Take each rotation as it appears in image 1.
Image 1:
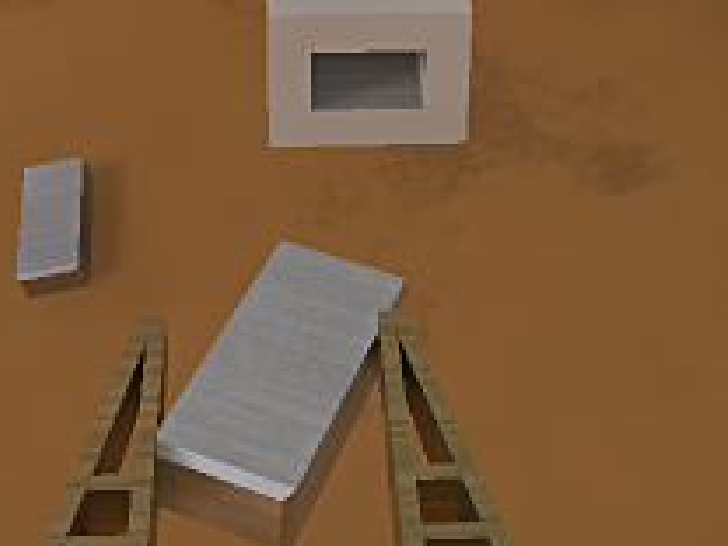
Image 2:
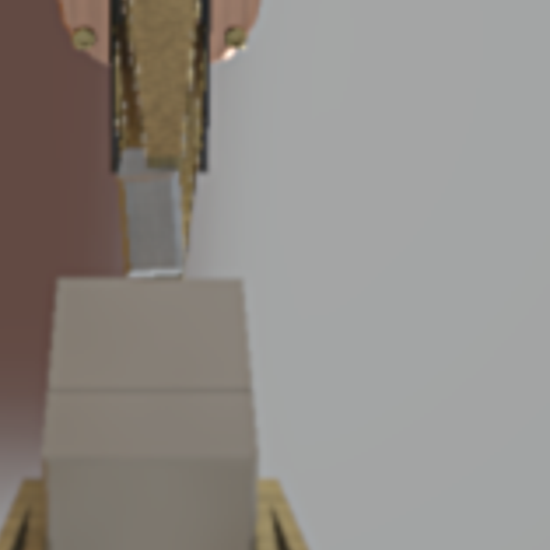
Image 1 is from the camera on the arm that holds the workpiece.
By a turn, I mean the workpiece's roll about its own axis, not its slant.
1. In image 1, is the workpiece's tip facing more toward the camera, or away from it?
Away
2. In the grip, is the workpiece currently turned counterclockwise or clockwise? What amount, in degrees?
4 degrees clockwise
